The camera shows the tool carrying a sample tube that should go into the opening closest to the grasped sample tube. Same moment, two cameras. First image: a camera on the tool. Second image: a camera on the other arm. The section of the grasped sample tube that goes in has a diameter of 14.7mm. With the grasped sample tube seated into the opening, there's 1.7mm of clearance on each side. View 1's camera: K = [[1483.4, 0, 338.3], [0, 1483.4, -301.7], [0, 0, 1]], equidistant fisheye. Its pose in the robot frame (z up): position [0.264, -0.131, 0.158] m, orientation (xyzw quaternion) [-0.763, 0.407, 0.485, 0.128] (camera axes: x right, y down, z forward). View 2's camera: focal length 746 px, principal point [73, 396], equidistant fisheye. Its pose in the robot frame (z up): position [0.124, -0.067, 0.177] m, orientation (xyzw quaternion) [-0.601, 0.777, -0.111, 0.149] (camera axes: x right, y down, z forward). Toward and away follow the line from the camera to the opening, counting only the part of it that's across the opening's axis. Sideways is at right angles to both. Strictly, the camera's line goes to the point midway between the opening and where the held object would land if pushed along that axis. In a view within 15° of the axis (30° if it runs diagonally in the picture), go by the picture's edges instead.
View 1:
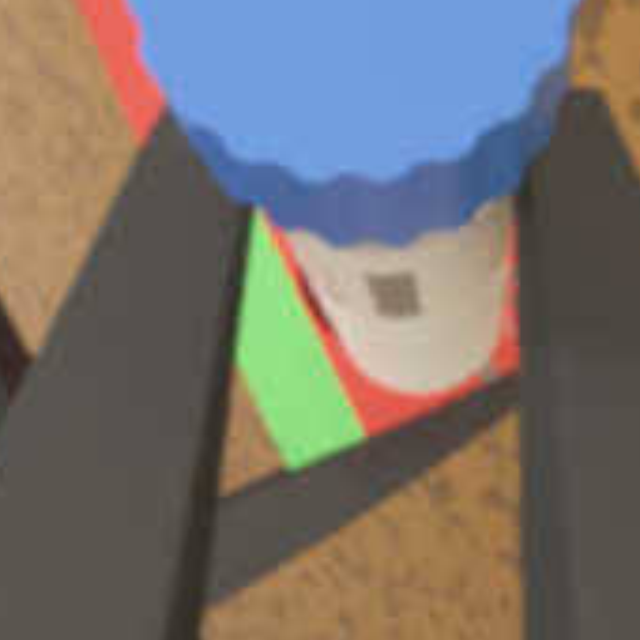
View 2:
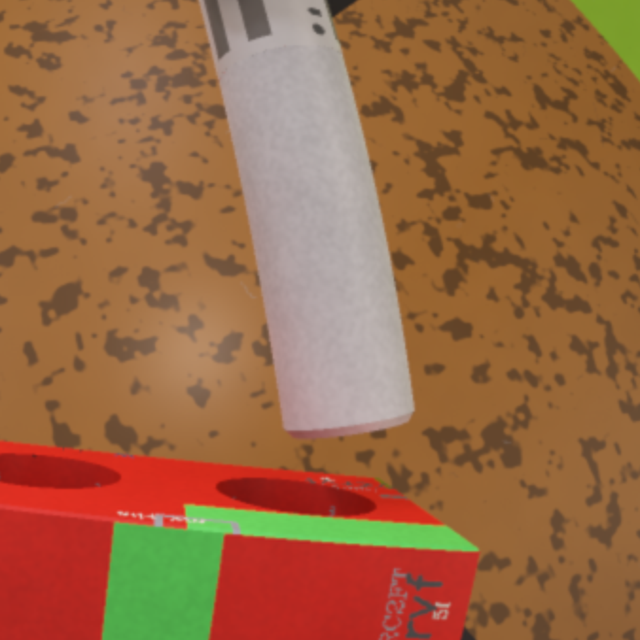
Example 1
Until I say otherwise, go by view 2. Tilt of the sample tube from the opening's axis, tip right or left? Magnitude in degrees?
Right, 15°
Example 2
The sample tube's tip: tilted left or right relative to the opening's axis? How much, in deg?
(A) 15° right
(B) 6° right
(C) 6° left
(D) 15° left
A
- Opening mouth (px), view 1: [390, 264]
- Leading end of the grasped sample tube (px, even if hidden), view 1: [420, 316]
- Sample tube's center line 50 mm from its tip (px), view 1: [393, 177]
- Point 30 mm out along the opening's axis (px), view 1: [391, 283]
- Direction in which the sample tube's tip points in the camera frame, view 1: [0.08, 0.55, 0.83]
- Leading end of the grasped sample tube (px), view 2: [350, 427]
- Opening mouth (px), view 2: [296, 495]
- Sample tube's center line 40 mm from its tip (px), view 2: [283, 80]
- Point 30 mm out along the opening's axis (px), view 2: [324, 220]
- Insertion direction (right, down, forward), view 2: [-0.09, 0.99, 0.10]
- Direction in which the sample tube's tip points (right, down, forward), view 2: [0.16, 0.99, 0.01]
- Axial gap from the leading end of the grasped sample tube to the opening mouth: 7.9 mm
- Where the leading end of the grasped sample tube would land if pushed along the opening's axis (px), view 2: [340, 498]
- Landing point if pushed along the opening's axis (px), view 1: [418, 309]
